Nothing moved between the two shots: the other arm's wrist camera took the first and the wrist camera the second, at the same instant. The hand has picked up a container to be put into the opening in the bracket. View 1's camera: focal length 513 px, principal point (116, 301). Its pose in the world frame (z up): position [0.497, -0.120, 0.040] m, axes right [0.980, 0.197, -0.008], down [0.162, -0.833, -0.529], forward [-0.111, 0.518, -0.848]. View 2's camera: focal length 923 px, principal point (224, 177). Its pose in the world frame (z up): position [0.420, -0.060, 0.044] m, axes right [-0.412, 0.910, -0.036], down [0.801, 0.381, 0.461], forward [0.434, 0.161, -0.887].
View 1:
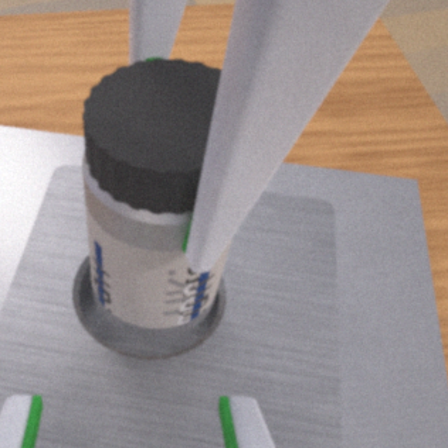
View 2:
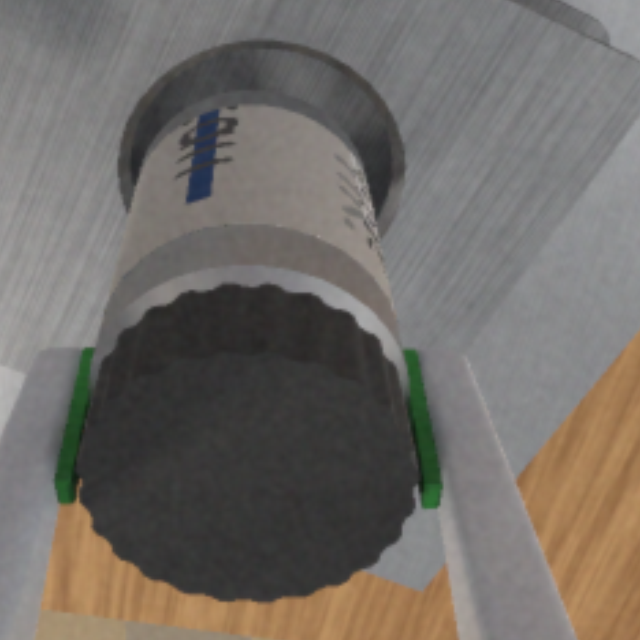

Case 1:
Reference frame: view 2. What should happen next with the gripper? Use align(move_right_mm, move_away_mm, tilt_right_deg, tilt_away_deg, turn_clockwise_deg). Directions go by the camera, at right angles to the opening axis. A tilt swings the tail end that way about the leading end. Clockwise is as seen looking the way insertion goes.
align(1.5, -0.9, 0, 0, 0)
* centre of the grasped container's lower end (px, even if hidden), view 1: (153, 288)
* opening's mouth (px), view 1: (149, 290)
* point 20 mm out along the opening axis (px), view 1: (152, 253)
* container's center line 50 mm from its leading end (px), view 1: (164, 173)
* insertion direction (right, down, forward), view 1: [0.01, 0.53, 0.85]
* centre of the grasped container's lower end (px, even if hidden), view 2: (252, 190)
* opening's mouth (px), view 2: (260, 177)
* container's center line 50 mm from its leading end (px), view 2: (248, 379)
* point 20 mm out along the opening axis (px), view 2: (260, 236)
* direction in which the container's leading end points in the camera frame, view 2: [0.04, -0.46, 0.89]
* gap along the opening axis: 3.2 mm
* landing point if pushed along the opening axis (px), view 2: (252, 181)
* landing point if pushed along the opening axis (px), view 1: (152, 293)
